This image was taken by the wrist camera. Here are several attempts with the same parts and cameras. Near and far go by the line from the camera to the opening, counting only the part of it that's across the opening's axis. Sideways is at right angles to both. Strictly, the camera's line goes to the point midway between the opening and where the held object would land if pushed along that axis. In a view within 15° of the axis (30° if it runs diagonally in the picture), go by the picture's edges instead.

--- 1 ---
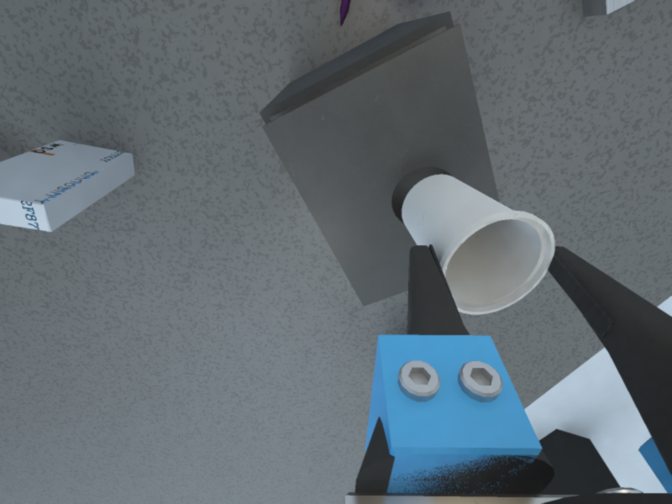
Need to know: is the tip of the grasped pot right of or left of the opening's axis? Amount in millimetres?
1.5 mm right
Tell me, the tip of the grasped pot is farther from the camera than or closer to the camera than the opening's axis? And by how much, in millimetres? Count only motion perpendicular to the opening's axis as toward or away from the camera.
2.1 mm closer
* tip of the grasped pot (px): (433, 206)
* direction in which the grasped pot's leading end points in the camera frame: [-0.17, -0.52, 0.84]

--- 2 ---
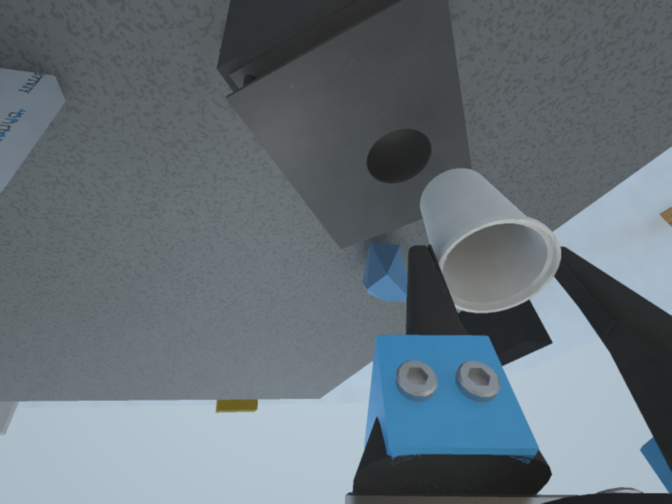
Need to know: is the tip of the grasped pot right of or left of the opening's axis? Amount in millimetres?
13.0 mm right
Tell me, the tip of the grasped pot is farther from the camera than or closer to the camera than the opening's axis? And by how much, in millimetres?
7.7 mm farther
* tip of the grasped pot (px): (454, 200)
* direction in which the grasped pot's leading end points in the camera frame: [0.01, -0.59, 0.81]

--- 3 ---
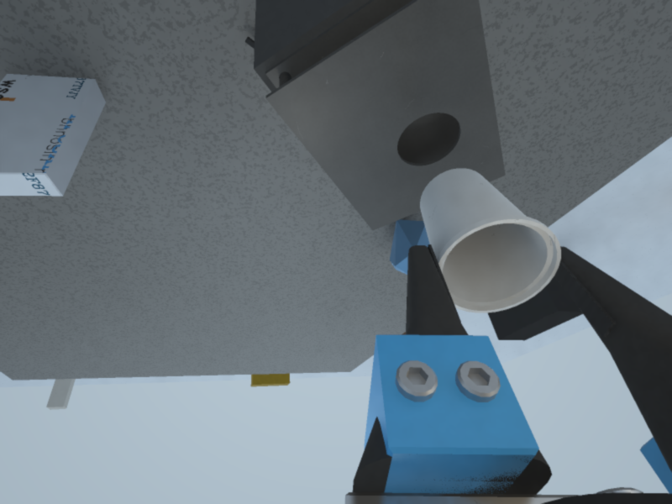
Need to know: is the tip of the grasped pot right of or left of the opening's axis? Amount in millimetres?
0.1 mm right
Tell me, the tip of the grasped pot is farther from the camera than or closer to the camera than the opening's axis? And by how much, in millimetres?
0.1 mm closer
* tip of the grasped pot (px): (454, 200)
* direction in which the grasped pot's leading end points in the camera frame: [0.01, -0.59, 0.81]

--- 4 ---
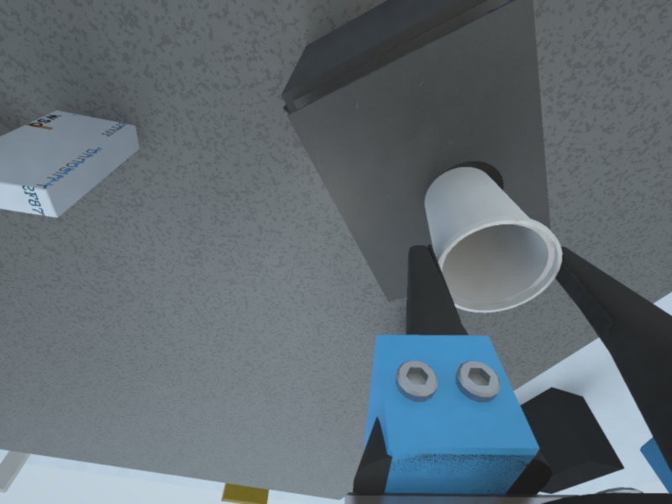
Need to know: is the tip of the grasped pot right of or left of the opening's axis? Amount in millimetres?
2.4 mm left
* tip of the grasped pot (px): (459, 199)
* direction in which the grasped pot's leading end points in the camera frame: [0.05, -0.60, 0.80]

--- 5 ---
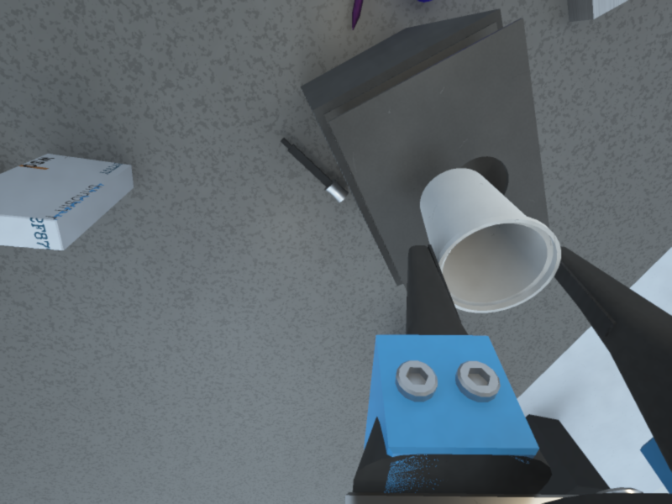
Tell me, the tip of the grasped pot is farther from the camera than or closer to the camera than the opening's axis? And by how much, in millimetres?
17.5 mm closer
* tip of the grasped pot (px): (454, 200)
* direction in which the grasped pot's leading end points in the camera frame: [0.01, -0.59, 0.81]

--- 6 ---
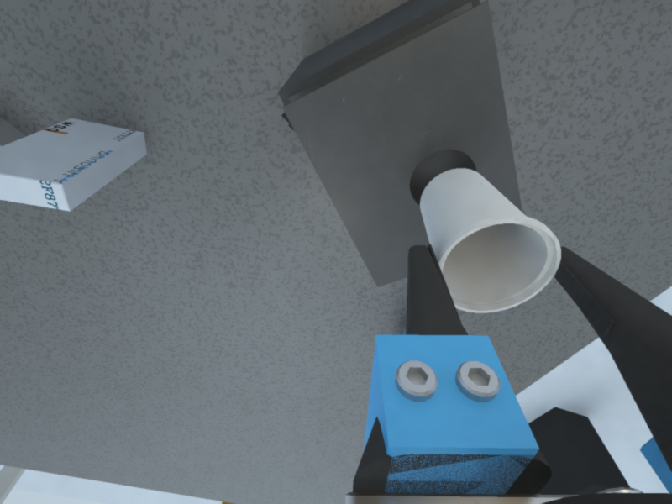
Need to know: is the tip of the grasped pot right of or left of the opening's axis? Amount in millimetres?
0.0 mm
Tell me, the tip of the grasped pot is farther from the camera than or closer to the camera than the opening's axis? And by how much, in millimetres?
0.0 mm
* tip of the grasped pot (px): (454, 200)
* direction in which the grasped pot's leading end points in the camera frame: [0.01, -0.59, 0.81]
